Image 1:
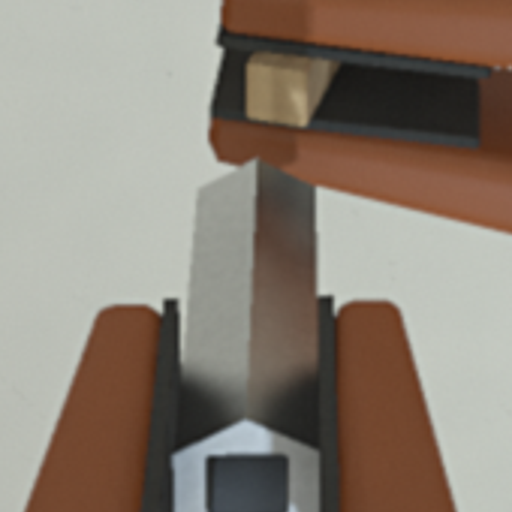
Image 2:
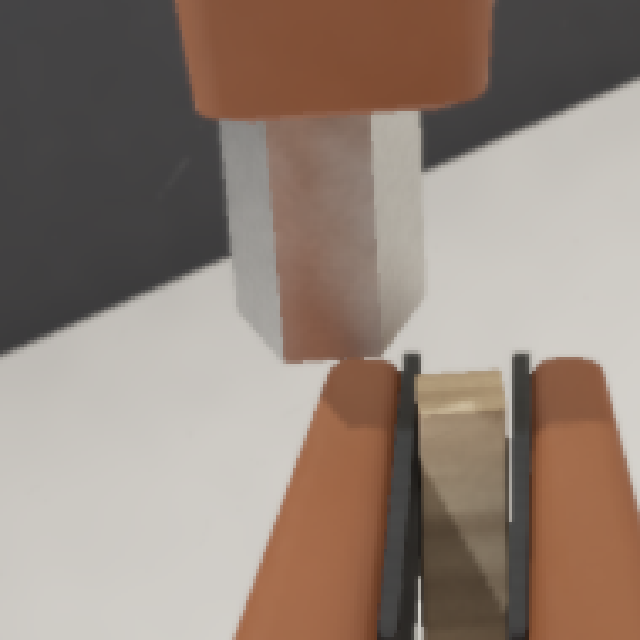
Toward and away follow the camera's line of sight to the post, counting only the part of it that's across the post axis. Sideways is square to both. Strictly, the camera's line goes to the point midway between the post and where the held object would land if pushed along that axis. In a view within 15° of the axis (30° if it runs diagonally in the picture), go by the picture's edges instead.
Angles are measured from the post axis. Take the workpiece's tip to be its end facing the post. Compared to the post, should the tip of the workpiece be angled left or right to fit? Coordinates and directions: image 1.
Right.
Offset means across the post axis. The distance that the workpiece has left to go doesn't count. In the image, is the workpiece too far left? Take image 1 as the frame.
No
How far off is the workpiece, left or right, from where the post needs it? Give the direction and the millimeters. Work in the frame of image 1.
4.2 mm right
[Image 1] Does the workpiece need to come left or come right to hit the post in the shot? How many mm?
Left, 4.2 mm
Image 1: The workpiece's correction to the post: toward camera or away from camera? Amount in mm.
Toward camera, 8.0 mm.
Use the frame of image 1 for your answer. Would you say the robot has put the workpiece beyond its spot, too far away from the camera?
Yes
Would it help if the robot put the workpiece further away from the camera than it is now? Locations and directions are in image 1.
No
